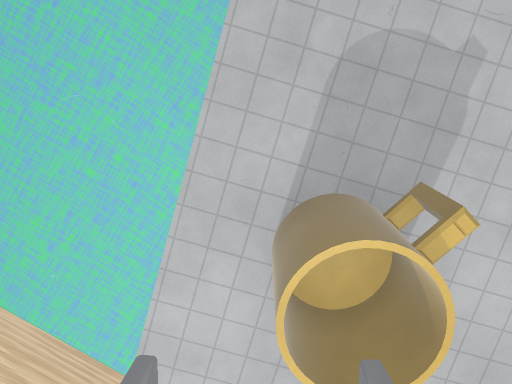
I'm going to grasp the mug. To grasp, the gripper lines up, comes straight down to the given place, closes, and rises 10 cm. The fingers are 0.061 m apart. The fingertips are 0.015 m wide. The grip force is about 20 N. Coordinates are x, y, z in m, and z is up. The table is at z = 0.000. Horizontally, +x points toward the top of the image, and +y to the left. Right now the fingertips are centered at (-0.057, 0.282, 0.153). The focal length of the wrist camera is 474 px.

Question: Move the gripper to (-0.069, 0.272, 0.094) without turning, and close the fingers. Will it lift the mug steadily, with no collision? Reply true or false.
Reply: false

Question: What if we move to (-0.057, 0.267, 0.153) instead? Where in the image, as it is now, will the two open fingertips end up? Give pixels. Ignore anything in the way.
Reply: (205, 378) and (407, 382)

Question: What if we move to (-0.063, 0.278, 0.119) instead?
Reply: (188, 340) and (350, 343)
